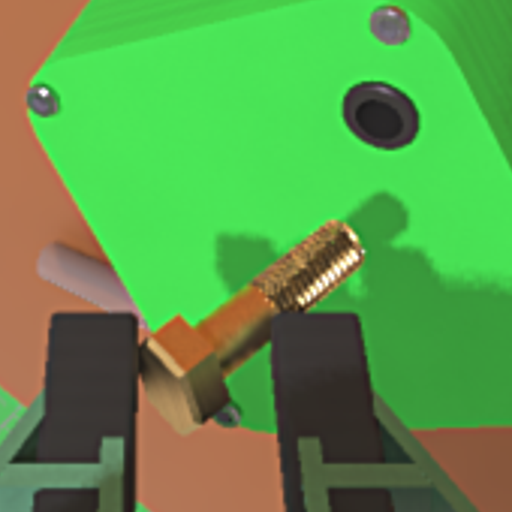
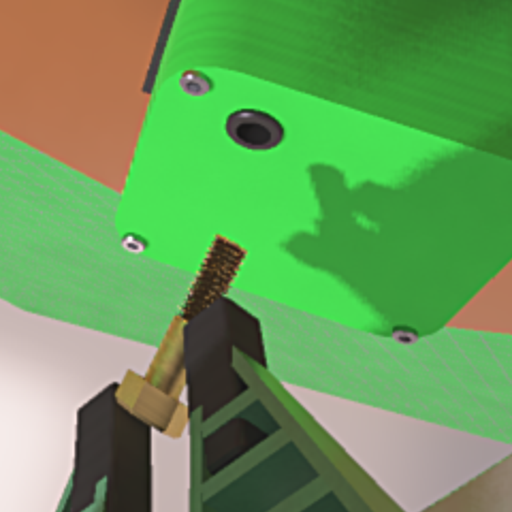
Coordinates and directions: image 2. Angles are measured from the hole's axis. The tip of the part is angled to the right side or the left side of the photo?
It is angled to the right side.

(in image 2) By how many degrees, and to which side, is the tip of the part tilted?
16° to the right

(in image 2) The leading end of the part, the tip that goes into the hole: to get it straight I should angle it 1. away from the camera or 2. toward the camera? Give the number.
1

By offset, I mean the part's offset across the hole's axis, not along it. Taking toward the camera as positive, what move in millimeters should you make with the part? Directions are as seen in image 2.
-2 mm

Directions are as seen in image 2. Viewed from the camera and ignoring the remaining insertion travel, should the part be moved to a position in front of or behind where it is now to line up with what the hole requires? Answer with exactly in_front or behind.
behind

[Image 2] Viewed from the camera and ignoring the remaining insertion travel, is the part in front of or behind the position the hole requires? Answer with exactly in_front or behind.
in_front
